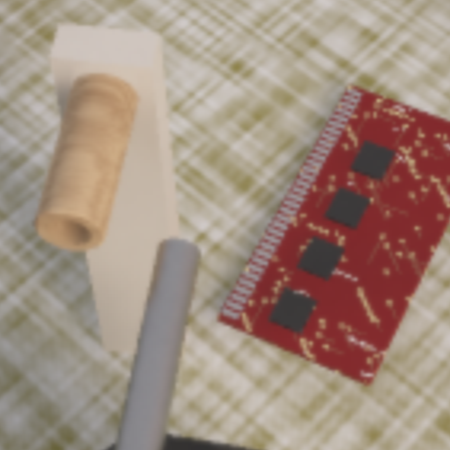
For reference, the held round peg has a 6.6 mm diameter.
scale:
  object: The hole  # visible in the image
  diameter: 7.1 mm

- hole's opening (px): [69, 232]
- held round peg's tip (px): [179, 250]
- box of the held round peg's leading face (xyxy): [158, 238, 201, 262]
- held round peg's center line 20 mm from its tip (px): [155, 369]
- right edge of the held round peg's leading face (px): [200, 255]
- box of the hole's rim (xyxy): [46, 219, 91, 244]
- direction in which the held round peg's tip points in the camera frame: [0.16, -0.76, 0.63]
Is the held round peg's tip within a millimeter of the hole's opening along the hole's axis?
yes
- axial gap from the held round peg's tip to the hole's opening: 0.2 mm
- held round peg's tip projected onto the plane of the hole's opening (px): [179, 249]
